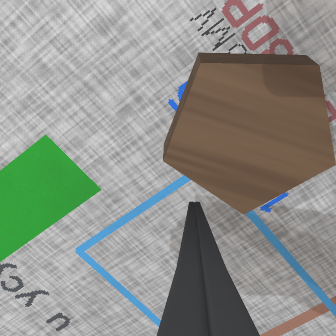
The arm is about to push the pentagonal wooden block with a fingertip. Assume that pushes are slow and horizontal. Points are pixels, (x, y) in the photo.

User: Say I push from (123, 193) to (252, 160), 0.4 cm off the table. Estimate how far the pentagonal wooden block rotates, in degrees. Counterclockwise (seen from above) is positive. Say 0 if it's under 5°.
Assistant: 26
